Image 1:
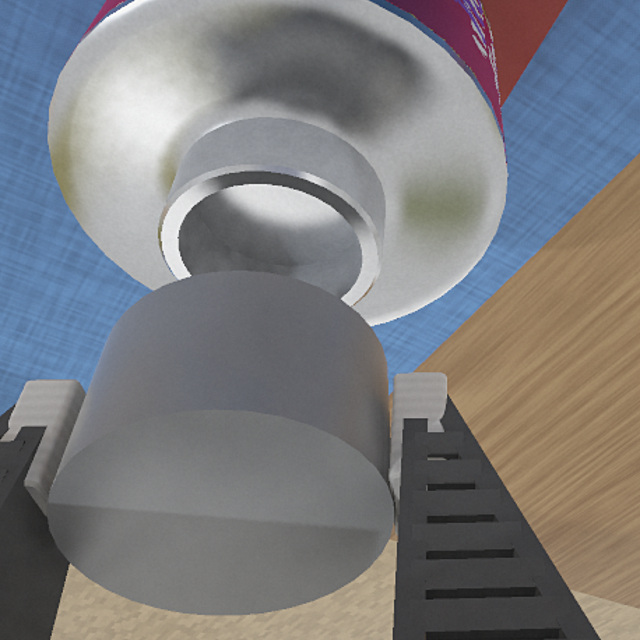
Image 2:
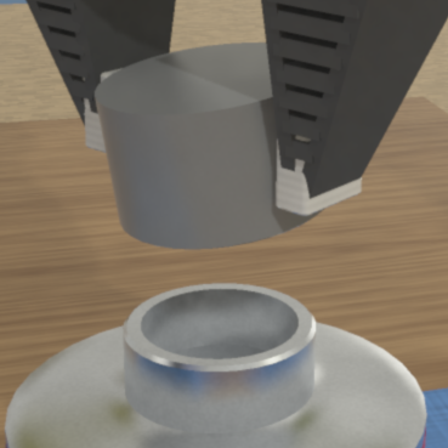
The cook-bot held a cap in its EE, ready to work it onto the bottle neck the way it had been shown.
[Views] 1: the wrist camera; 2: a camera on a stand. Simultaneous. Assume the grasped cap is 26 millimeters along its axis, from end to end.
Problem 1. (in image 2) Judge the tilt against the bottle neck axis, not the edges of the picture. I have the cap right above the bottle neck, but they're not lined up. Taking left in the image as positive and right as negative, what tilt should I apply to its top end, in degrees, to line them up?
-8°
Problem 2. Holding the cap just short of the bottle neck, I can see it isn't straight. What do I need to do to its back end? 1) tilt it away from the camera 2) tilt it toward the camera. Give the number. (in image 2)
1
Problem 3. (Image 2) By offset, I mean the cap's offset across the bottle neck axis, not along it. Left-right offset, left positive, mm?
-1.6 mm
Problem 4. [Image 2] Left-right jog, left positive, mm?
1.6 mm
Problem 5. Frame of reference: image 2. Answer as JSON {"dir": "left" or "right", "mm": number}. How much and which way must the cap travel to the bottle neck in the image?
{"dir": "left", "mm": 1.6}
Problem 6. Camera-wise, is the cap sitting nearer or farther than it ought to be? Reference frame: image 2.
farther
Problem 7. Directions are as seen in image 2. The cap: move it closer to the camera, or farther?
Closer
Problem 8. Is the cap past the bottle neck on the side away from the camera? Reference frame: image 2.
Yes
